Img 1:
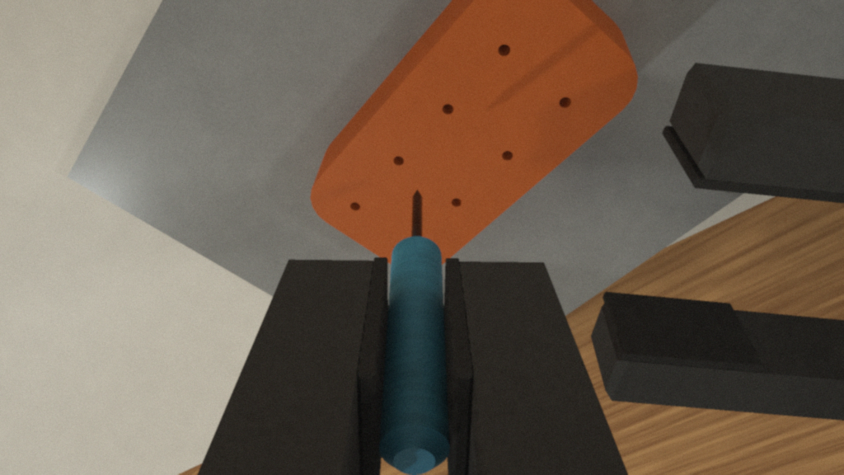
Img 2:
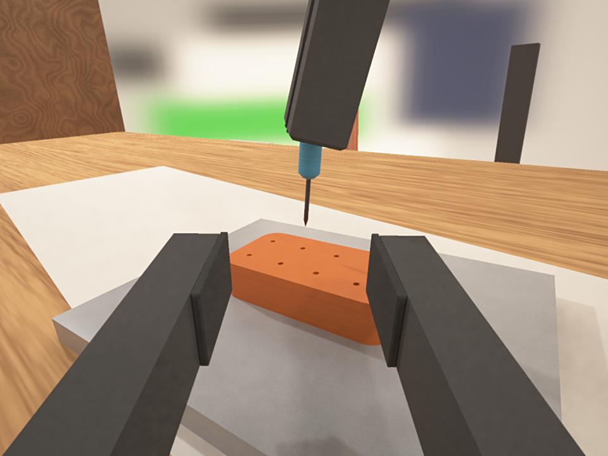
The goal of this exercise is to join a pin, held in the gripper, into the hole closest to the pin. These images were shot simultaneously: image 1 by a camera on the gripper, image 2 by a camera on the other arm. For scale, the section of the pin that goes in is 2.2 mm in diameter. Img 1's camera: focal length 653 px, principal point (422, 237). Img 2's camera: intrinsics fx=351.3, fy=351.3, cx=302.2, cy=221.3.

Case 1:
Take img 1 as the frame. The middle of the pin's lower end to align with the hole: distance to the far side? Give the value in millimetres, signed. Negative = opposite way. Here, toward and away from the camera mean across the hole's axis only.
2.0
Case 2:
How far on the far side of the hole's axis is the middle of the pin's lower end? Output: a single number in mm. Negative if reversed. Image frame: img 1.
-2.0
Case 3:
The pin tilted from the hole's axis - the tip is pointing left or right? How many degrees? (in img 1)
4° left
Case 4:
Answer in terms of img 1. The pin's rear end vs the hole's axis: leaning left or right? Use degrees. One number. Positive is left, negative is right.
-4
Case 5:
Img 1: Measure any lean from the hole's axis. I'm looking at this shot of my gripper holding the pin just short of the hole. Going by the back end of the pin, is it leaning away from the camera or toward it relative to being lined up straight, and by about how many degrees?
Toward the camera, 6°
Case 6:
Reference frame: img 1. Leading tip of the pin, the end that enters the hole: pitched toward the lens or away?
Away
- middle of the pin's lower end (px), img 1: (417, 190)
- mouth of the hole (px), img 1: (398, 160)
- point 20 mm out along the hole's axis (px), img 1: (388, 210)
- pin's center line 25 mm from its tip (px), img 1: (416, 255)
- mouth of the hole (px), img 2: (302, 248)
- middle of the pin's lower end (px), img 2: (305, 226)
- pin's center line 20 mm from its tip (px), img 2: (308, 185)
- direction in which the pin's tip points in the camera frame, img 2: [-0.06, 0.91, 0.41]
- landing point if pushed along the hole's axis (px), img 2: (306, 253)
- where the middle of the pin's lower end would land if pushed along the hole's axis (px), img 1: (422, 158)
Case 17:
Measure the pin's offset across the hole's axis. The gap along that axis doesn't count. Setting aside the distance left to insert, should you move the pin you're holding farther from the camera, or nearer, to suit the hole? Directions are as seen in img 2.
Farther
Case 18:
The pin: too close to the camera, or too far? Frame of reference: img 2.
Too close
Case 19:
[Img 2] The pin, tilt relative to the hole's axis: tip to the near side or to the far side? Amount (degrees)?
4° to the far side
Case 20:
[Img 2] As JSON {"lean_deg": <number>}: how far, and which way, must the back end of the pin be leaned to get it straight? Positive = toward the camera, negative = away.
{"lean_deg": -4}
